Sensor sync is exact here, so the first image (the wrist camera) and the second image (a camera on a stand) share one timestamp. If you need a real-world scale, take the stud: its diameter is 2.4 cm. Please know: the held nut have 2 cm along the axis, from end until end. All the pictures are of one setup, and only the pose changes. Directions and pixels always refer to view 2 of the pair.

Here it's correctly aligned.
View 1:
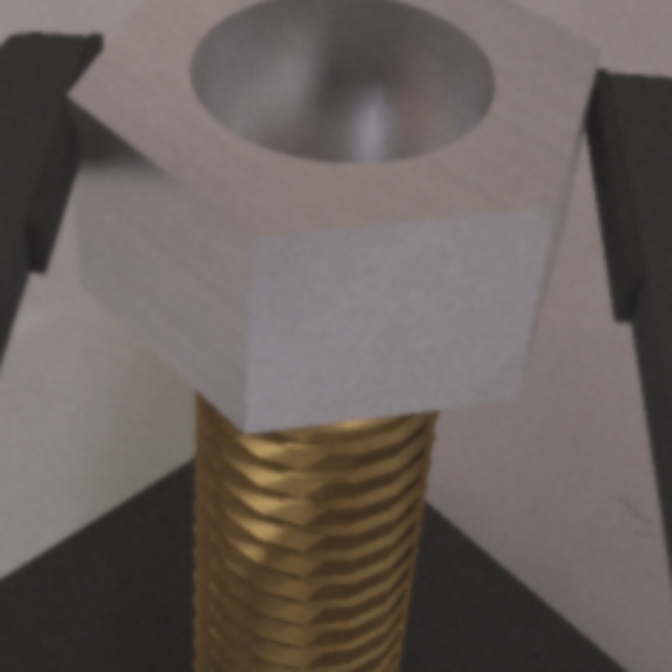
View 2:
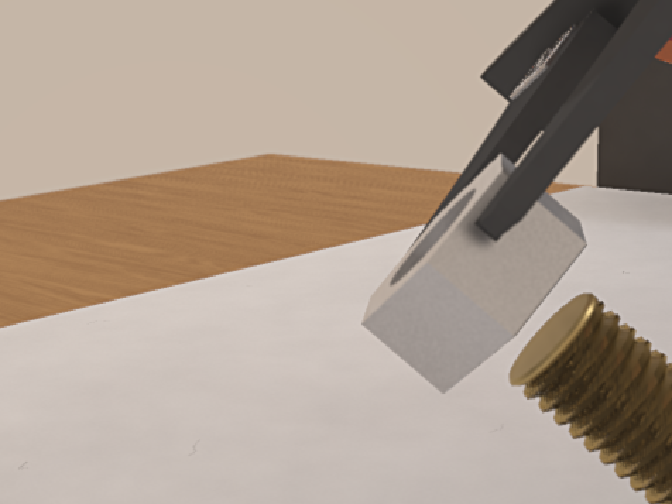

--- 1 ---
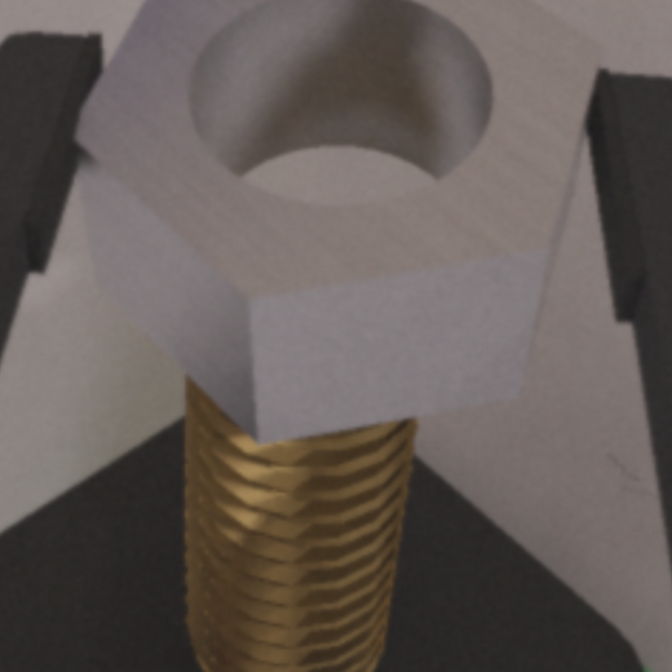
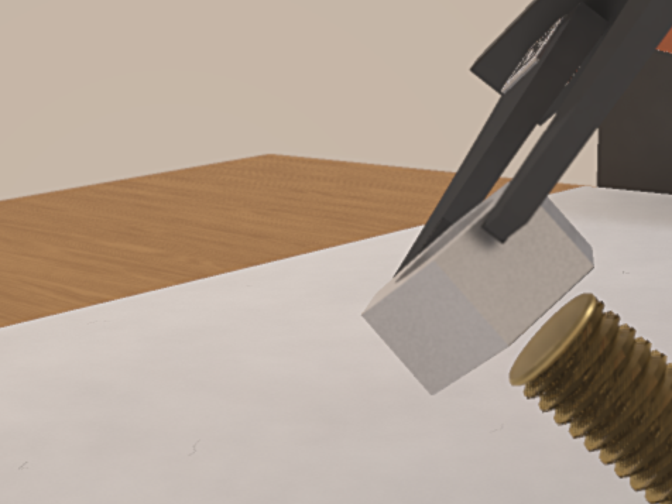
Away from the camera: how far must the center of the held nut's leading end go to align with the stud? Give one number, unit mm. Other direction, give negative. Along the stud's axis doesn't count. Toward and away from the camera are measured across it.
-1.4
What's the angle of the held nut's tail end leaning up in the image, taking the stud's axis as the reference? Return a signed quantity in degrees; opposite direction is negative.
+8.2
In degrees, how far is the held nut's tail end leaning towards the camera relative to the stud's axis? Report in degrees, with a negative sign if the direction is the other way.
-2.5
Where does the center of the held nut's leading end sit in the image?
(513, 321)
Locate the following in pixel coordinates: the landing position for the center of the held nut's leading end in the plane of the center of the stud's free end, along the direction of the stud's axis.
(539, 343)

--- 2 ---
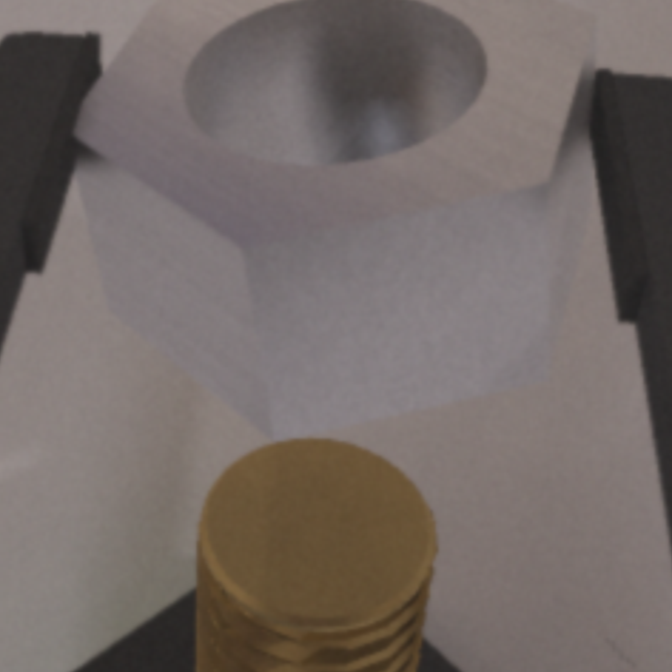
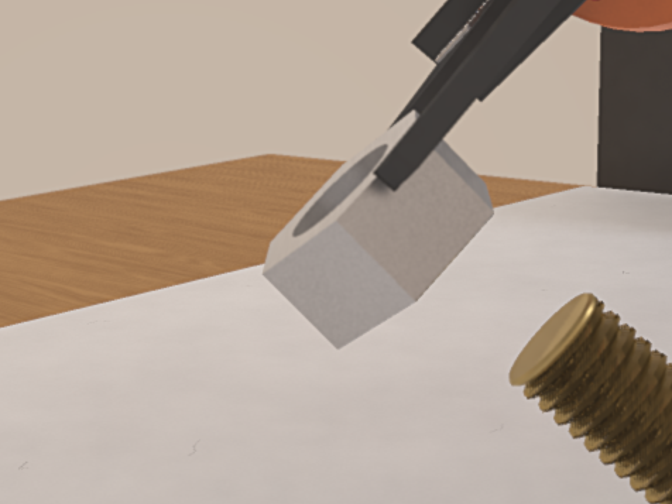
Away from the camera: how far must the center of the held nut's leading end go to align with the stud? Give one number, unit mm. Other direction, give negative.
+2.7
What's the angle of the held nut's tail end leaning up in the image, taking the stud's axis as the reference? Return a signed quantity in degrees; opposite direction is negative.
+5.0
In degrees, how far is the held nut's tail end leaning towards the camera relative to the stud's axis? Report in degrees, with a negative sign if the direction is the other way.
+6.9
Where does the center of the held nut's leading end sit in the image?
(413, 266)
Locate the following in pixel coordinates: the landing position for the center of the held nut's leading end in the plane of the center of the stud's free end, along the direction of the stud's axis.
(527, 363)

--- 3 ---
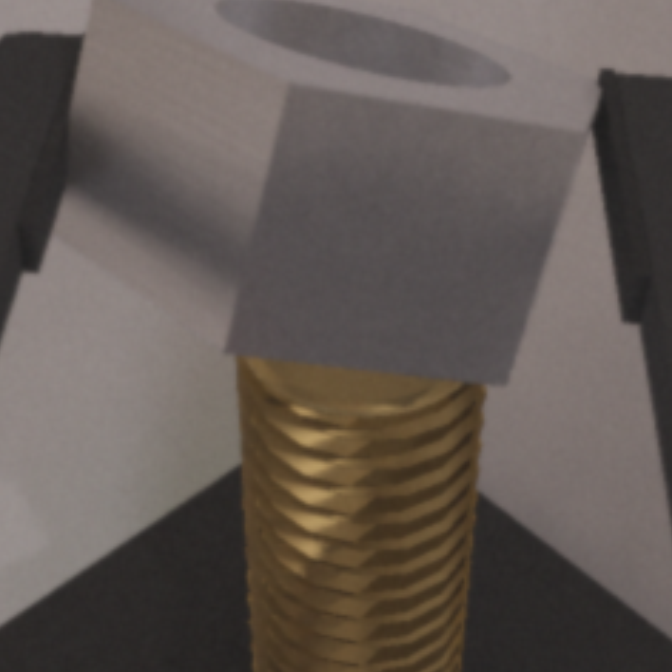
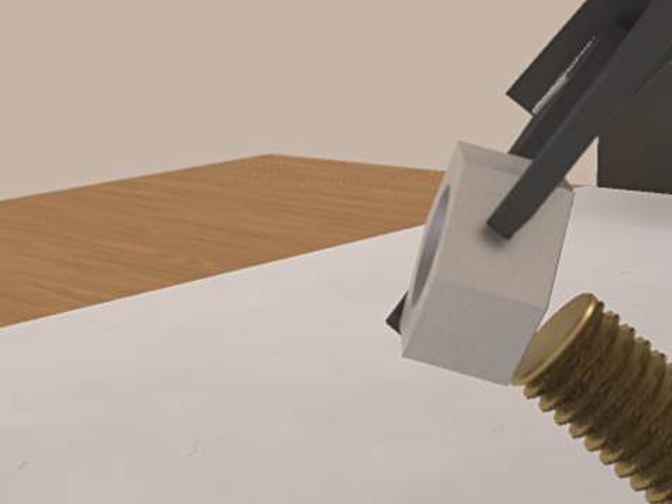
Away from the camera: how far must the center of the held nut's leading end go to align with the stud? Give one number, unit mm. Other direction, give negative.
+1.1
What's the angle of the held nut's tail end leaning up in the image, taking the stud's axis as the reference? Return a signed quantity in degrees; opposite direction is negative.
-24.8
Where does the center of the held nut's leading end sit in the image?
(534, 275)
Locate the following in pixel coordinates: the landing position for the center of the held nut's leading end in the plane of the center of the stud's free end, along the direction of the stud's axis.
(574, 309)
